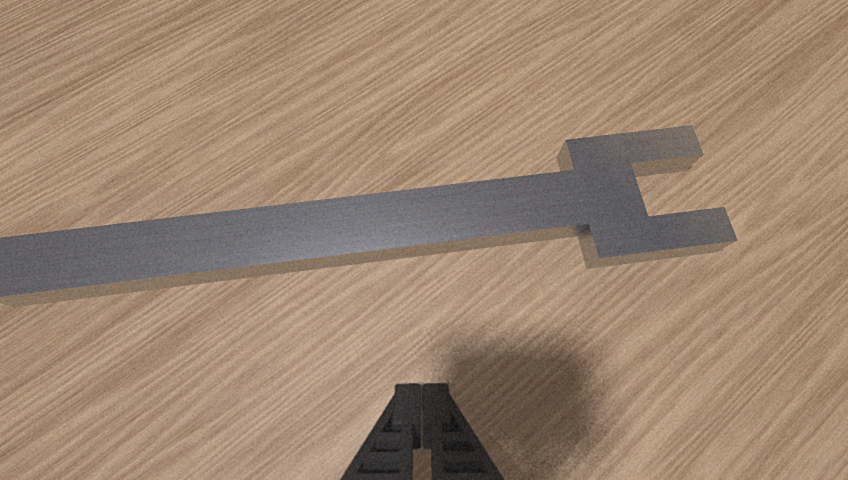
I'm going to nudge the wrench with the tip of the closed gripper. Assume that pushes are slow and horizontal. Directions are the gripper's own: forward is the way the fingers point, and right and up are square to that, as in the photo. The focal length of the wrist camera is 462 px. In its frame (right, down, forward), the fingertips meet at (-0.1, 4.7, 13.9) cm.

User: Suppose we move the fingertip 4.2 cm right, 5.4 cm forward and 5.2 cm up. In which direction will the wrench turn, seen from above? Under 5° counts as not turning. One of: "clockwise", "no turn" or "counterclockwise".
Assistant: counterclockwise
